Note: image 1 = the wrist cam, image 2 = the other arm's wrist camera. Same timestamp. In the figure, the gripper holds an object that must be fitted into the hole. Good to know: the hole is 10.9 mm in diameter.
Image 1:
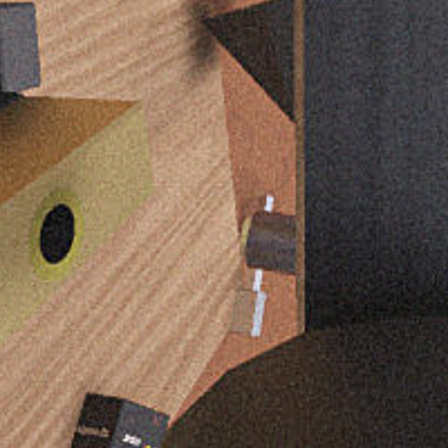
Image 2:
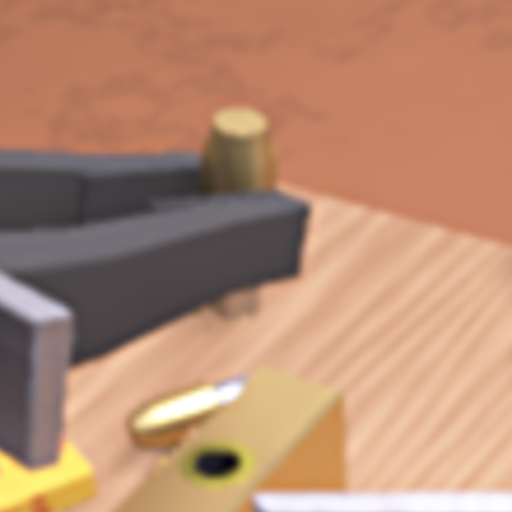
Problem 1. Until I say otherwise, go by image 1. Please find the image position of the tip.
x=246, y=237
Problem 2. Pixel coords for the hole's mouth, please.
x=57, y=233
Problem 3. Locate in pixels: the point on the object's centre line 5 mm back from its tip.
x=272, y=241
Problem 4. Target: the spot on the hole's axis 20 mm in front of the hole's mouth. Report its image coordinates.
x=157, y=243
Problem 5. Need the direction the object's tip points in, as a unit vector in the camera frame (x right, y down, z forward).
[-0.97, -0.12, 0.20]
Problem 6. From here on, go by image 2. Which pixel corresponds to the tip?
x=234, y=311
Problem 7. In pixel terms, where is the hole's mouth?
x=217, y=463
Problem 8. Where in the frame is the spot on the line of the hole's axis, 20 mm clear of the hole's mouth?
x=208, y=385
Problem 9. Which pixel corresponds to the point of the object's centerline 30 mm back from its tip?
x=238, y=169
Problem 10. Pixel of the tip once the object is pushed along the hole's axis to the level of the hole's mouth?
x=246, y=446
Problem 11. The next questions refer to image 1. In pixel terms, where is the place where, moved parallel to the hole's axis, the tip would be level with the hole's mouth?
x=84, y=222
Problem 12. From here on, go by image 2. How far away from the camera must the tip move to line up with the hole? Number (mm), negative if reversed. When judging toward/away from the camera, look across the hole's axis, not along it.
-5
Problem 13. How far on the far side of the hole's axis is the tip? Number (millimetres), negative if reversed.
5
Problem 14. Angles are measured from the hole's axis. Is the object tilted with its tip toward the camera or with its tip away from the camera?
It's tilted 1.8° with its tip away from the camera.
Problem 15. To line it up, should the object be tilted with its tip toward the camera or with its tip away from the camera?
Tilt it 1.8° with its tip toward the camera.
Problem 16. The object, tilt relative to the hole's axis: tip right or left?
Left
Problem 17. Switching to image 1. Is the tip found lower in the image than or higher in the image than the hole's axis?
Higher
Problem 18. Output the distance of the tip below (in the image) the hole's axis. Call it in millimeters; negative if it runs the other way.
-3
